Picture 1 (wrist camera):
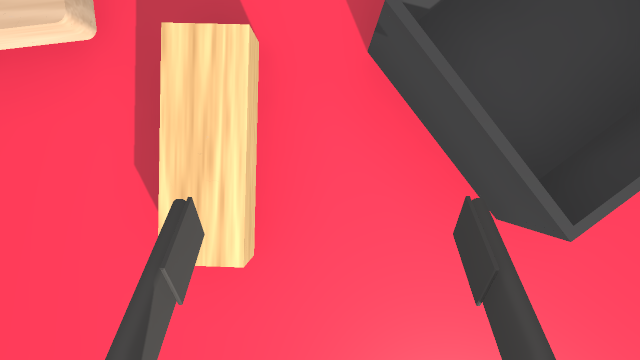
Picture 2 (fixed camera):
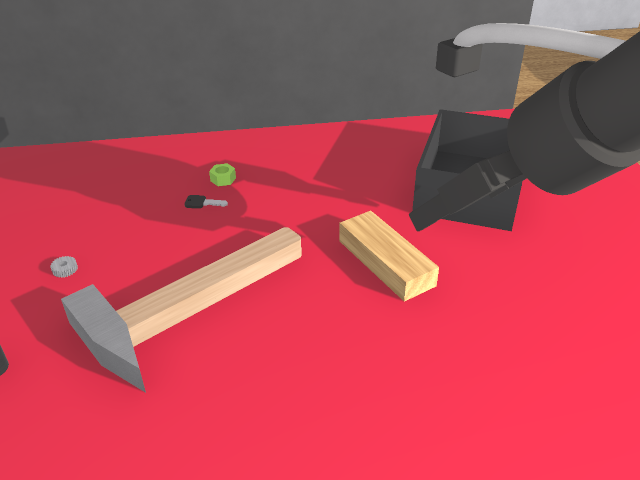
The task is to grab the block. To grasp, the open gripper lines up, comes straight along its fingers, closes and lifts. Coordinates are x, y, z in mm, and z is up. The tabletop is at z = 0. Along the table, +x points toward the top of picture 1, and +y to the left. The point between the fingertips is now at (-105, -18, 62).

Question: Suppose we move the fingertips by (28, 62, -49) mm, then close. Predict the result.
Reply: It's held firmly, and lifts cleanly.

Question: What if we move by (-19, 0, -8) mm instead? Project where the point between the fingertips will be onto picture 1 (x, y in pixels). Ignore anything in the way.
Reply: (327, 266)

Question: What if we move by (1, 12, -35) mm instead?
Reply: (299, 202)

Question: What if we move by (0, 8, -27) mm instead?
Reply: (308, 207)

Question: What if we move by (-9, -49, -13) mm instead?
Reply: (462, 235)

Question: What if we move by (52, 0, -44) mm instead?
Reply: (327, 88)

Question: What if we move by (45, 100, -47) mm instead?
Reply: (110, 104)
